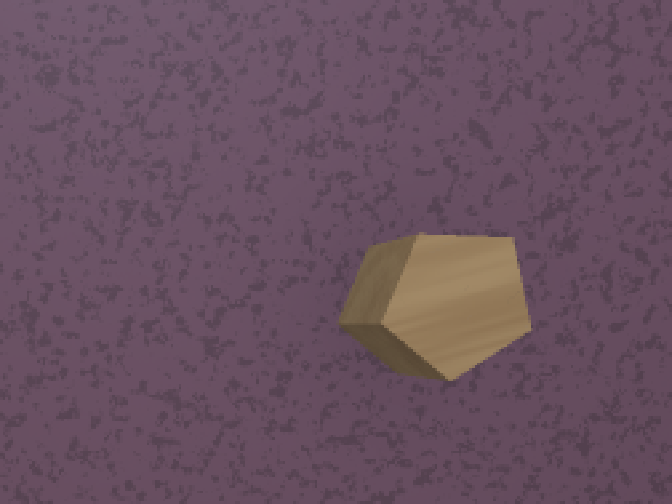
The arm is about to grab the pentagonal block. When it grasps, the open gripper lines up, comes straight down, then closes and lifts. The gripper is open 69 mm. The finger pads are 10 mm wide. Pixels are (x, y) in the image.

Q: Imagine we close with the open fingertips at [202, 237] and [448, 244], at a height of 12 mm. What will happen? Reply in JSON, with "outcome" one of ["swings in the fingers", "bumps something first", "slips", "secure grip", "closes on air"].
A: {"outcome": "bumps something first"}
